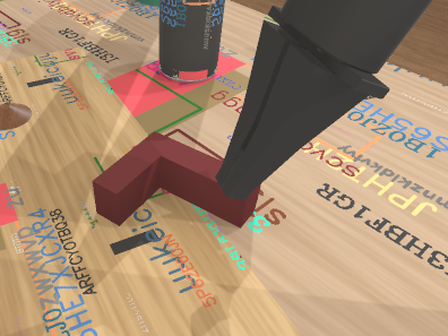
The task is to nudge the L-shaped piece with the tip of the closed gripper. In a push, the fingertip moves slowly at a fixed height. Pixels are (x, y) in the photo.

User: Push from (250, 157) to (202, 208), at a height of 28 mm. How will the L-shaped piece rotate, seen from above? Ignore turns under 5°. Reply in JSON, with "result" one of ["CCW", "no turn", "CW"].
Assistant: {"result": "CW"}
